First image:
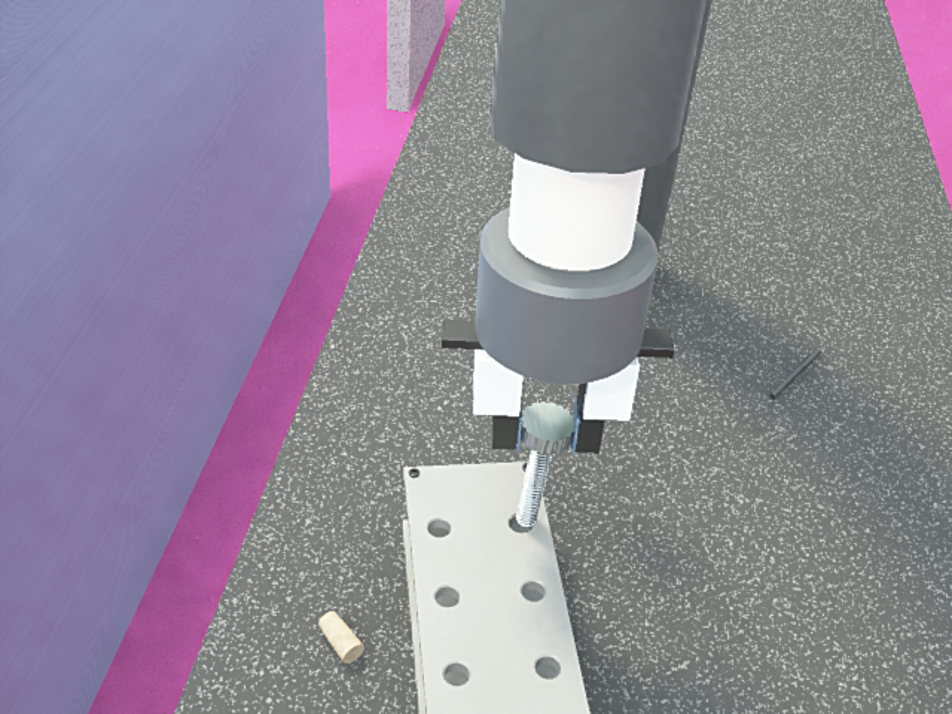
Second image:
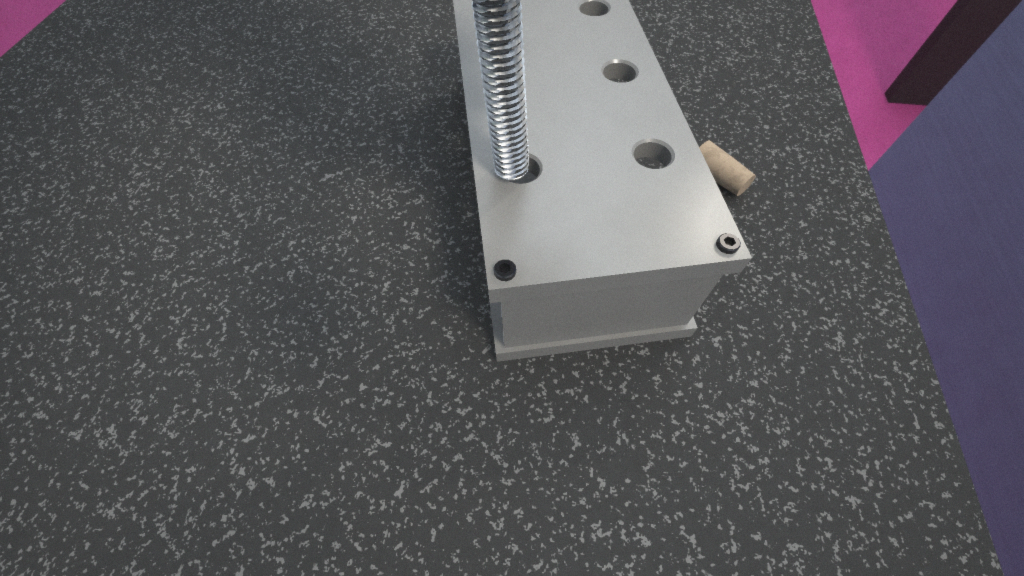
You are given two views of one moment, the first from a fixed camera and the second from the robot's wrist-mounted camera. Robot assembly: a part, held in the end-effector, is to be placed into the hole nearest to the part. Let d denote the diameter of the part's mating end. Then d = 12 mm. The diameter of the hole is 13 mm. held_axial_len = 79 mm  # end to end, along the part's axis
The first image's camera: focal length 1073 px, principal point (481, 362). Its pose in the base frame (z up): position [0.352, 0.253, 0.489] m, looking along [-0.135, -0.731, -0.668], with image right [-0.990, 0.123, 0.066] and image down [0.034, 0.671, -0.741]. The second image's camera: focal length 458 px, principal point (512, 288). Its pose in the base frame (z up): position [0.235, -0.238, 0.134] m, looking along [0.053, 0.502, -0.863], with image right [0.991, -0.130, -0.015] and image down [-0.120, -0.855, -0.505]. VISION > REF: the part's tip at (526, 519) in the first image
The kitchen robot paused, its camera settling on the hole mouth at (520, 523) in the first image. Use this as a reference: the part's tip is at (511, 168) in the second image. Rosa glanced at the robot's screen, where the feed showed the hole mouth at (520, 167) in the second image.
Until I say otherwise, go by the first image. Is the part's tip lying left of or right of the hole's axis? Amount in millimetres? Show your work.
Tip at (526, 519), hole at (520, 523)
Gap along the axis ≈ 1.5 mm
Pushed straight in, it lands at (525, 520)
Its miss has a component of 4.9 px right
Scale that way ≈ 1.78 px/mm
Offset = 4.9 / 1.78 = 2.8 mm
Answer: right, 2.8 mm
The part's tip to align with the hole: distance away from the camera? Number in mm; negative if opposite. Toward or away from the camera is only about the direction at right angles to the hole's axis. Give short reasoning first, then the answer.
The first image: tip at (526, 519), hole at (520, 523)
The second image: tip at (511, 168), hole at (520, 167)
Let g be the gap along the axis, d the offset away from the first image's camera, and s the offset to the right in the first image
s ≈ 2.8 mm
In the first image it looks 2.6 mm out along the axis: 0.64 g + 0.77 d = 2.6
In the second image it looks -0.3 mm out along the axis: 0.71 g - 0.7 d + 0.08 s = -0.3
Solving: g = 1.4 mm, d = 2.2 mm
Answer: -2.2
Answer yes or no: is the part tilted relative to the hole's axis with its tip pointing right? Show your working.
Tip at (526, 519)
50 mm back along its center line: (539, 458)
If it were straight, that would be at (535, 458)
The difference has a component of 4.9 px right
At about 1.88 px/mm, that's 4.9 / 1.88 = 2.6 mm
Its rear end leans asin(2.6 / 50) = 3° that way, so its tip points left
Answer: no
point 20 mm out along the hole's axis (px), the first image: (523, 499)
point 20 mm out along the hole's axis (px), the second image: (520, 118)
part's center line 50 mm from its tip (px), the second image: (497, 16)
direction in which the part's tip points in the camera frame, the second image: [0.07, 0.50, 0.86]
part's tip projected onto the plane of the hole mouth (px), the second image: (511, 171)
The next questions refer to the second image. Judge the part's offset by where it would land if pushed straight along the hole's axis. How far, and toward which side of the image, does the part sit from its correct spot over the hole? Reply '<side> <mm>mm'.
left 3.0mm
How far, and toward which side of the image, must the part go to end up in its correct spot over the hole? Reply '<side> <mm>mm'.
right 3.0mm
